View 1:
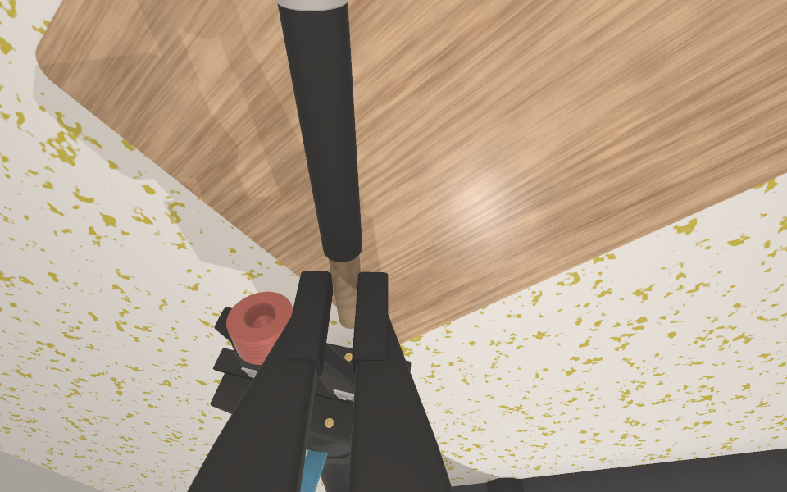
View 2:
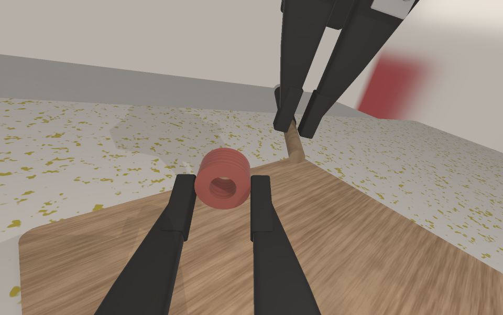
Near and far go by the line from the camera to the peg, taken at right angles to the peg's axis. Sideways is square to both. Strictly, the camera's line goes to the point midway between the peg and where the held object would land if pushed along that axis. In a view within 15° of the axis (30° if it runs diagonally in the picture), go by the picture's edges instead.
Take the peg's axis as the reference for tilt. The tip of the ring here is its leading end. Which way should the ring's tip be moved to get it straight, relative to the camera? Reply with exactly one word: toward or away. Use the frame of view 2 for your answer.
toward
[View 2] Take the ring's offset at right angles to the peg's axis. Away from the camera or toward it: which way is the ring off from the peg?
toward
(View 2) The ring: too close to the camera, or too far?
Too close
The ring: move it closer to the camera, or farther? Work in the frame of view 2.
Farther
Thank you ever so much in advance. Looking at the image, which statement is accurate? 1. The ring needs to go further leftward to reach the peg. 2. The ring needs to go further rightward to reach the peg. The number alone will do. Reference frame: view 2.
2
